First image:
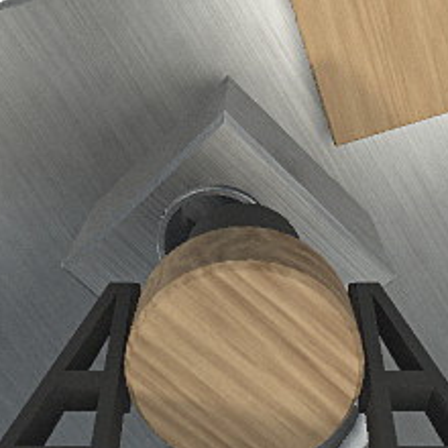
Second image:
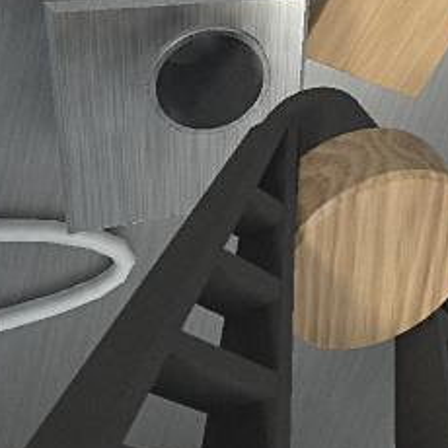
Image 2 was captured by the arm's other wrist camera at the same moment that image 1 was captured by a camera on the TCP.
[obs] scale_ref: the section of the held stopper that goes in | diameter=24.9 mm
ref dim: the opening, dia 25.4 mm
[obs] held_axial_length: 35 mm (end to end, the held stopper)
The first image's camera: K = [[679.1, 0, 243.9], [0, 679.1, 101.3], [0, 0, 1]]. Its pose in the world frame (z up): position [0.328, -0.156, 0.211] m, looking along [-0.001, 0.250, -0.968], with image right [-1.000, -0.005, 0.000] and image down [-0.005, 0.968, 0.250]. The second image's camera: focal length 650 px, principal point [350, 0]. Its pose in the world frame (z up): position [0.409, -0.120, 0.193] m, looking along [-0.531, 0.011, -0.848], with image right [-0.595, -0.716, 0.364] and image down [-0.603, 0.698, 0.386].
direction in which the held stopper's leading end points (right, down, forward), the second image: [-0.37, -0.39, 0.84]
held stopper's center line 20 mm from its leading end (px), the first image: [244, 315]

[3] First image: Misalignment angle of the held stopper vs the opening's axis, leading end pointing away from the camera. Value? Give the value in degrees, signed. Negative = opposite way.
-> 0.0
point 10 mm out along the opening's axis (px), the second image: [219, 105]

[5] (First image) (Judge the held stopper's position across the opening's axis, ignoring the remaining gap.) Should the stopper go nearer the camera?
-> No

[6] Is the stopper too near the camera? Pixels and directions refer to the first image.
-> Yes
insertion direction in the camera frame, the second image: [-0.36, -0.39, 0.85]
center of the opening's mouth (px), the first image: [215, 243]
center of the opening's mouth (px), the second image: [211, 83]
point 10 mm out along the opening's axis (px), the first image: [213, 262]
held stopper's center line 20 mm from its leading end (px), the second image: [348, 203]
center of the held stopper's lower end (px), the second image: [311, 137]
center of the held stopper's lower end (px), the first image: [243, 258]
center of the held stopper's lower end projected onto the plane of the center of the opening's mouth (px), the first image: [243, 194]
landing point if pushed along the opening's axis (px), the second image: [269, 61]

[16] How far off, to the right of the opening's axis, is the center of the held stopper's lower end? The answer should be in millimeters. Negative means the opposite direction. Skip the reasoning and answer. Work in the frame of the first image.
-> 6.3
